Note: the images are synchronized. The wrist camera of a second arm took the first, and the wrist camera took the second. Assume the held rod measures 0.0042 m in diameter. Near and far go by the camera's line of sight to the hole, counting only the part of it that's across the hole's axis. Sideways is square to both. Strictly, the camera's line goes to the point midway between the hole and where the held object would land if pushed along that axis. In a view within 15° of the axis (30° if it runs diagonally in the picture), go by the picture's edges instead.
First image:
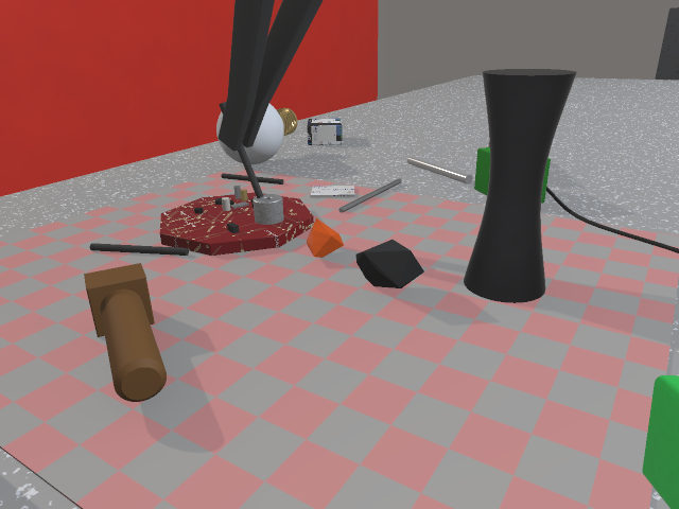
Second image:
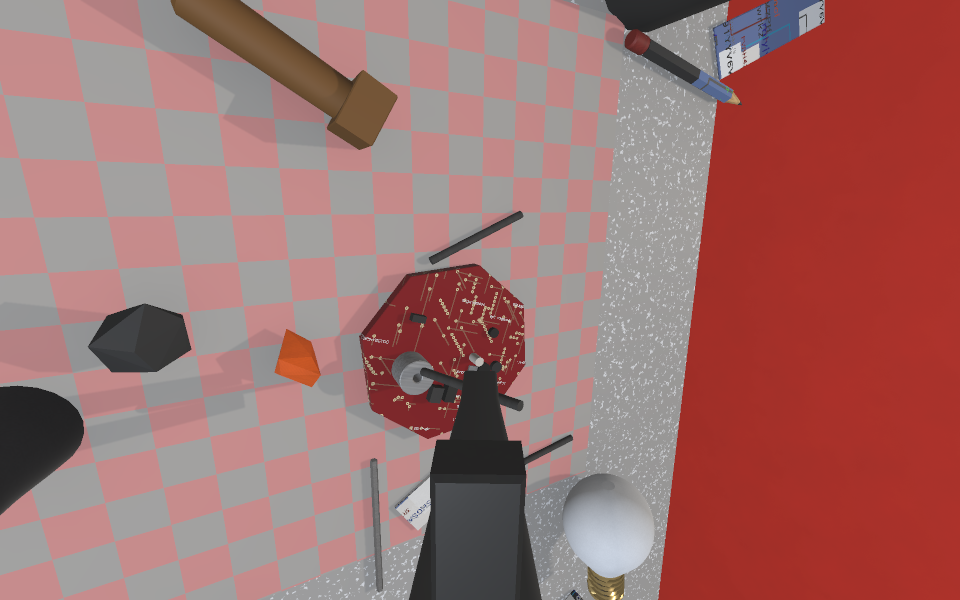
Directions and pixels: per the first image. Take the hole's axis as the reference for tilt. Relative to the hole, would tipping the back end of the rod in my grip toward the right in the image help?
Yes
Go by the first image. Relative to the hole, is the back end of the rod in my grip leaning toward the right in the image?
No
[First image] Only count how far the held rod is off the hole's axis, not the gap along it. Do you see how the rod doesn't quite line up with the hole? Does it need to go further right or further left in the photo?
It needs to go further right.
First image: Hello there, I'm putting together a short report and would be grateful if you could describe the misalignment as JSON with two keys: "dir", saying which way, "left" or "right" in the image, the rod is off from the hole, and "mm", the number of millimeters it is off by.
{"dir": "left", "mm": 4}
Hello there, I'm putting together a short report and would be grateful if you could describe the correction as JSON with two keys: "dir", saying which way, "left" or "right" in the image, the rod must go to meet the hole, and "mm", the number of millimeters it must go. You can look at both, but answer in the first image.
{"dir": "right", "mm": 4}
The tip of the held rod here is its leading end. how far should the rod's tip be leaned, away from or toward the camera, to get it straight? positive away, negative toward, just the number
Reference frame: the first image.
+11.0°
